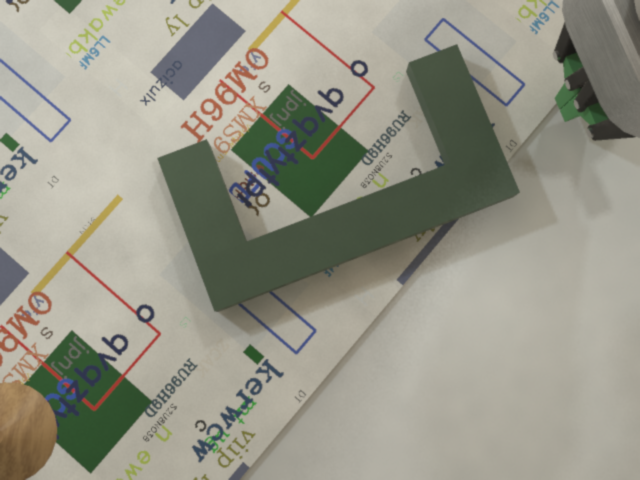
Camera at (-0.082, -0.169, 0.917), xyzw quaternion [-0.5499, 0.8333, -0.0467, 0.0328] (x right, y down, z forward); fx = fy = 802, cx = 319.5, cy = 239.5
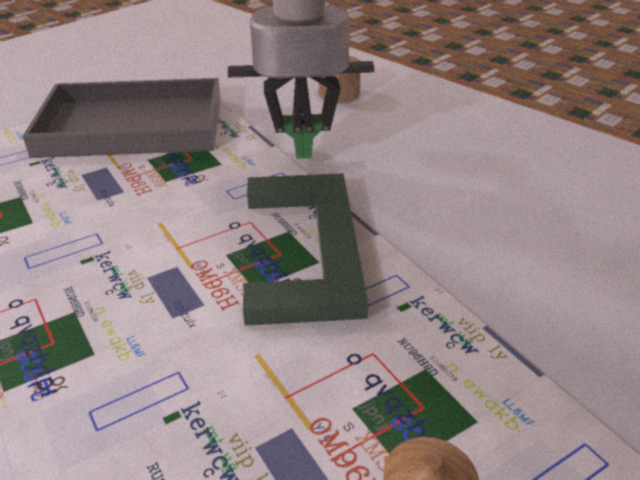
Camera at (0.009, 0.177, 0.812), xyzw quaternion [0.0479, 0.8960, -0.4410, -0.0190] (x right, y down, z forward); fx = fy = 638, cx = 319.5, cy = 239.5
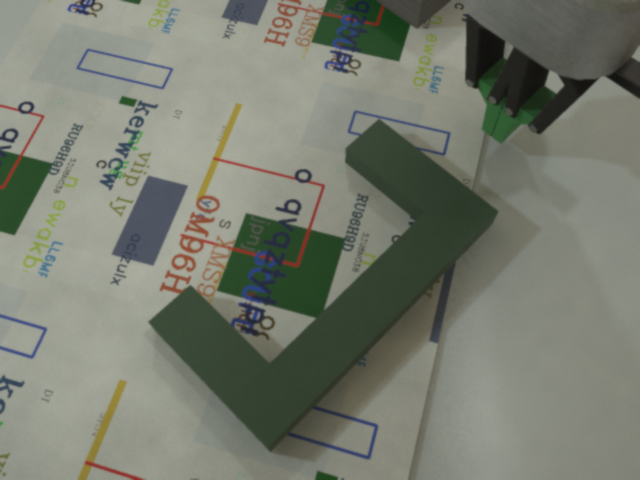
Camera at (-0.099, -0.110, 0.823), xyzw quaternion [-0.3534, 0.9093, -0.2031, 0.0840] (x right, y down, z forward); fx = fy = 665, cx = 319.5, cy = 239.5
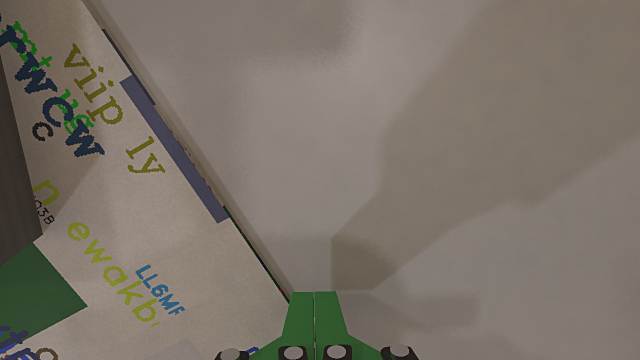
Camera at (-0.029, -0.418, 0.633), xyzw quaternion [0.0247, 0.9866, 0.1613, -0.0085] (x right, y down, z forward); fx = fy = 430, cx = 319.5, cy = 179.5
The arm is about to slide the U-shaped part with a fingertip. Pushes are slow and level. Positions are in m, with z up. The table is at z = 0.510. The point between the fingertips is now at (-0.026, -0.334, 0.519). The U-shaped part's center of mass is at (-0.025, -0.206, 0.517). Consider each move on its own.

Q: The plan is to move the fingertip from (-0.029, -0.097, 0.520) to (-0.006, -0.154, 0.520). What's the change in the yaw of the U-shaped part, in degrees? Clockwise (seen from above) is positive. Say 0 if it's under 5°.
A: 7

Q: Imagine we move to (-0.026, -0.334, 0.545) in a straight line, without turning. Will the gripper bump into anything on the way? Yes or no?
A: No

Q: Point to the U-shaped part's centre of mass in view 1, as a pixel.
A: (345, 198)

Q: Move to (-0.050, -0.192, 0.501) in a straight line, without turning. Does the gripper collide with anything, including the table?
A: Yes

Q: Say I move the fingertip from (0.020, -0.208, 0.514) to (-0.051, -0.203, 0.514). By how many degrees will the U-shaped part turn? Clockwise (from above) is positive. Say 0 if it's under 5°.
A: 0

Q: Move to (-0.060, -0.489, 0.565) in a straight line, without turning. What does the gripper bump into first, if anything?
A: Nothing

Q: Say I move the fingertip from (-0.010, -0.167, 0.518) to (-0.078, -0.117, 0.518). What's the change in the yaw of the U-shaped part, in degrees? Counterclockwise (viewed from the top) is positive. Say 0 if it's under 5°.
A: 29

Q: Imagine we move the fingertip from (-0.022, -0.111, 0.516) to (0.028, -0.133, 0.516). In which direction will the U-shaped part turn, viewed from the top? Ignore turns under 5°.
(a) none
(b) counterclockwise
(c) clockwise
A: c

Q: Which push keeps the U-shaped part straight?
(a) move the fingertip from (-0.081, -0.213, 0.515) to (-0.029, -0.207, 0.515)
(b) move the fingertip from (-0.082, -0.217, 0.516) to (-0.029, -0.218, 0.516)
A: (a)

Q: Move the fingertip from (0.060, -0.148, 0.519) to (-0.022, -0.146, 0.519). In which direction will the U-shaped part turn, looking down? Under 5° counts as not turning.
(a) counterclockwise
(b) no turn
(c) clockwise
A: a
